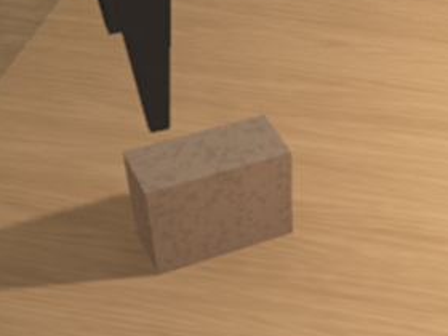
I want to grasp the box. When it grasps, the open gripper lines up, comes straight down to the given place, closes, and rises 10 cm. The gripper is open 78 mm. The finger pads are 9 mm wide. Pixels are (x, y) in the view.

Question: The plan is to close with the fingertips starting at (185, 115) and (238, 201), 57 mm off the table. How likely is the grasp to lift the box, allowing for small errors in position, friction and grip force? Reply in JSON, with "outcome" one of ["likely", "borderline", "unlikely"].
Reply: {"outcome": "borderline"}
